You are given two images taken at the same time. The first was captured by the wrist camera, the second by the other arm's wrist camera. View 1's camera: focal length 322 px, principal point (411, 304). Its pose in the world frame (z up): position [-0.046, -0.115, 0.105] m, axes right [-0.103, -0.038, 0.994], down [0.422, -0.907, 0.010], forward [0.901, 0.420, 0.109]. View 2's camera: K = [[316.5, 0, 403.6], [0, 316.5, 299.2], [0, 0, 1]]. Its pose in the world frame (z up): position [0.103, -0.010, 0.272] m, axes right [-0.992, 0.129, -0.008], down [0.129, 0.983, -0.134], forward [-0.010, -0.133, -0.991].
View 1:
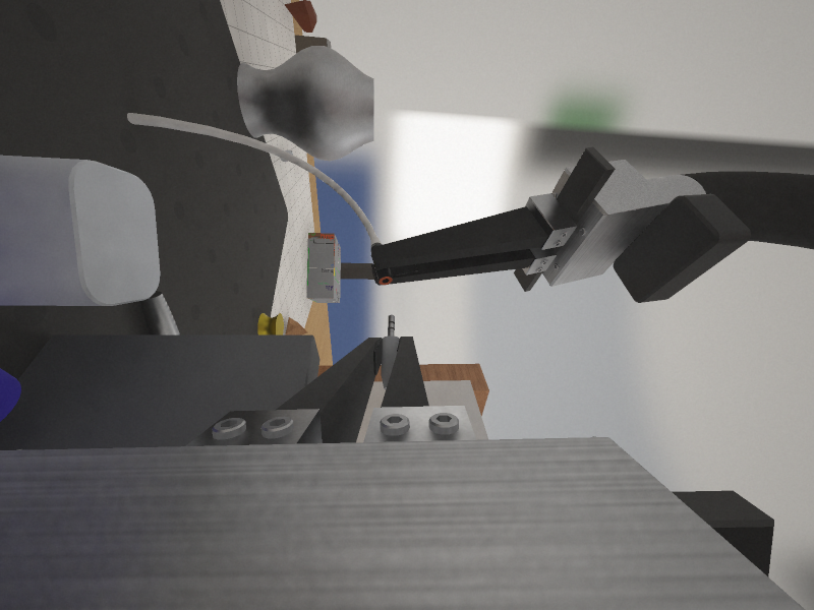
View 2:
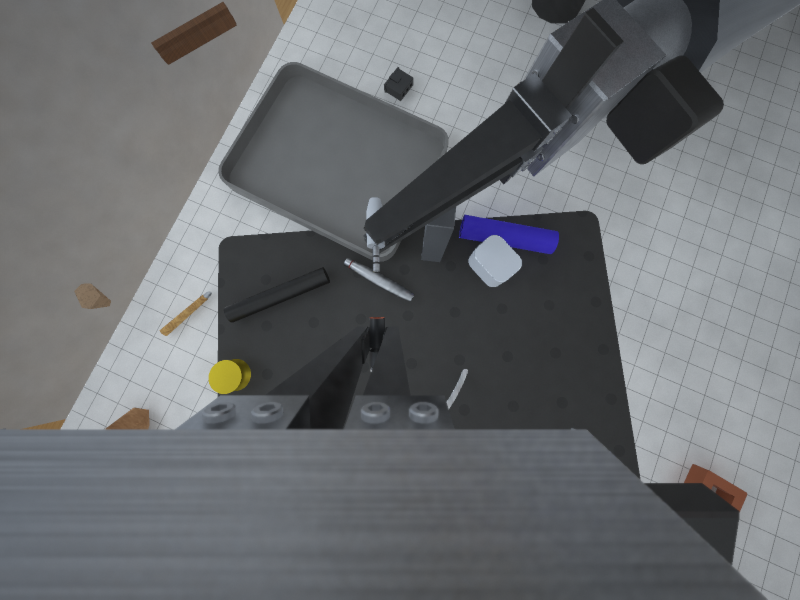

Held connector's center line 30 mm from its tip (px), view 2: (375, 217)
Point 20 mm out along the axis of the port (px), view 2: (376, 278)

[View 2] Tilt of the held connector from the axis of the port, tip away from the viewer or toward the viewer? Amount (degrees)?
Toward, 13°

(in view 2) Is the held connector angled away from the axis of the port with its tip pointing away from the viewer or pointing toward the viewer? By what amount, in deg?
Toward, 13°

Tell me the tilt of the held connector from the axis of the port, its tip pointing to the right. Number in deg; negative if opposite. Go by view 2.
+1
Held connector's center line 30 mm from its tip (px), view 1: (390, 369)
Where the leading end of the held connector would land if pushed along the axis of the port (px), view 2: (376, 317)
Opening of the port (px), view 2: (377, 317)
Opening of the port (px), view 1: (385, 280)
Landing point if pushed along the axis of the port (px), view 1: (382, 281)
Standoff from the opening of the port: 23.1 mm
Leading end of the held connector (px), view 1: (391, 315)
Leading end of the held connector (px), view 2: (376, 272)

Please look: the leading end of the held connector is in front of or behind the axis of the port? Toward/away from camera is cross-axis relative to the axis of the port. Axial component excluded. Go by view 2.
Behind

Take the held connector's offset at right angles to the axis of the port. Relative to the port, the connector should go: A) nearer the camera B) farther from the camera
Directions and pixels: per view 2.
A
